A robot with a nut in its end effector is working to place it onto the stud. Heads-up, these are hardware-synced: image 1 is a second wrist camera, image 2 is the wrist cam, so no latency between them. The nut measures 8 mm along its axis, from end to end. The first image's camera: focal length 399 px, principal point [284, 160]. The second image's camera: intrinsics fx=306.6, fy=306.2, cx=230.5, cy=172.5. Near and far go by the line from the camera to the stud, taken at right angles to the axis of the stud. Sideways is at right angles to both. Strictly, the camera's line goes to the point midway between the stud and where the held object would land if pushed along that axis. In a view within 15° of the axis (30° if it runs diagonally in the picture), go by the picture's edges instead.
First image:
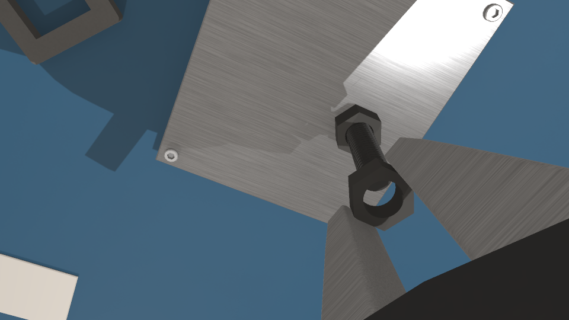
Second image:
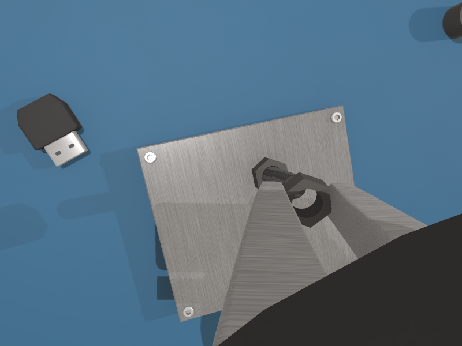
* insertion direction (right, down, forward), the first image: [0.00, -0.48, 0.88]
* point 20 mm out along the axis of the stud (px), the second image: [316, 197]
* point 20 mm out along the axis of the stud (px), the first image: [392, 218]
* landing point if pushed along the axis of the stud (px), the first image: [371, 175]

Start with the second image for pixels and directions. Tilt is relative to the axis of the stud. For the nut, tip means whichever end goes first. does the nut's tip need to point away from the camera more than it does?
no

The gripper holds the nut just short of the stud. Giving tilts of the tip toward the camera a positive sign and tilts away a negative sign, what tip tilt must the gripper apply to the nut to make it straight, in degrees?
+5°
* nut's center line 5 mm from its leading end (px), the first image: [380, 194]
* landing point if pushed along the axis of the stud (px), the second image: [295, 191]
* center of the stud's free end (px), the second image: [295, 187]
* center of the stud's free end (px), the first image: [376, 178]
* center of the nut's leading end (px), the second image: [302, 195]
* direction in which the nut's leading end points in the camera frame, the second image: [0.02, -0.27, 0.96]
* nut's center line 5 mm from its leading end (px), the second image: [305, 200]
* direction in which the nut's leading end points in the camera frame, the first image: [0.02, -0.27, 0.96]
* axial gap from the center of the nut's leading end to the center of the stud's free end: 7 mm
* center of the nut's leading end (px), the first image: [376, 188]

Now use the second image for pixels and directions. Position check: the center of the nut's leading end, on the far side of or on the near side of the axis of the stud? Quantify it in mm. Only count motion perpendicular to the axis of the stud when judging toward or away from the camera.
1 mm to the far side
